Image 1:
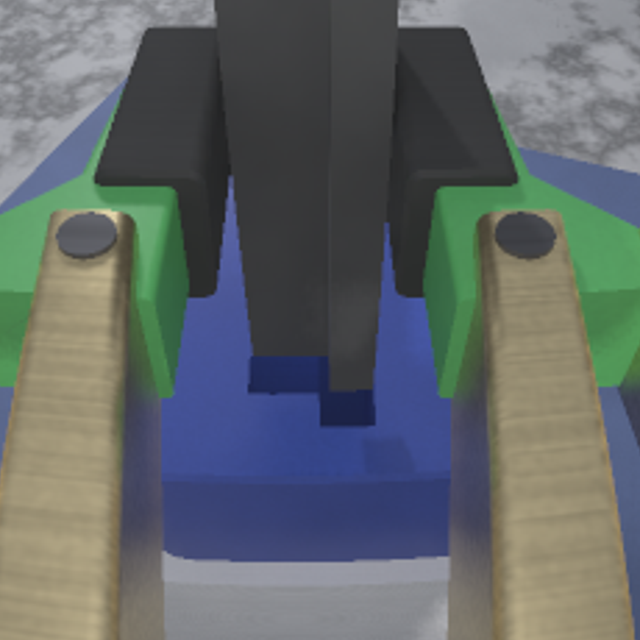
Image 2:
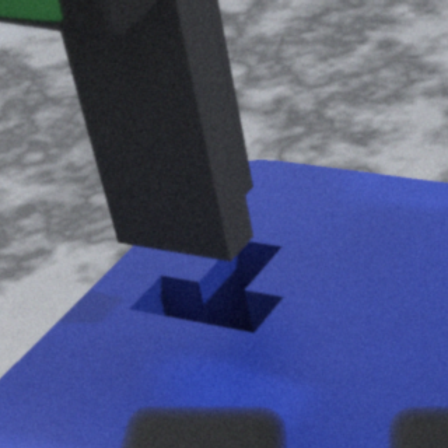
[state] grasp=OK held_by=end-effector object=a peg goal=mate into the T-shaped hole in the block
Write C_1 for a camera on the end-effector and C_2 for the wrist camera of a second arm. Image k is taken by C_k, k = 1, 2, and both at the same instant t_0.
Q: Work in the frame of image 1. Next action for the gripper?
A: It's lined up and straight, so push it straight in.
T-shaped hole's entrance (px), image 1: [310, 374]
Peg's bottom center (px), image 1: [311, 342]
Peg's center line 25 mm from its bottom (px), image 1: [308, 219]
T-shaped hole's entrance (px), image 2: [226, 280]
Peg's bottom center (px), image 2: [206, 217]
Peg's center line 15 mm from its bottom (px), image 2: [182, 107]
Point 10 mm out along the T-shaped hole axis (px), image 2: [211, 214]
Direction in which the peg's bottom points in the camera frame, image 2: [0.13, 0.73, 0.67]
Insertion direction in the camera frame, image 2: [0.13, 0.73, 0.67]
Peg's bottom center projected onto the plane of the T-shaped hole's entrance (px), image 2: [220, 280]
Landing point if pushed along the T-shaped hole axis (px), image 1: [312, 378]
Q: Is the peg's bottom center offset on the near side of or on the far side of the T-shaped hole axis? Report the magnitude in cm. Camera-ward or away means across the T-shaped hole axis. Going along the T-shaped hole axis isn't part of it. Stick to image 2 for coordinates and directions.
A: 0.02 cm to the far side
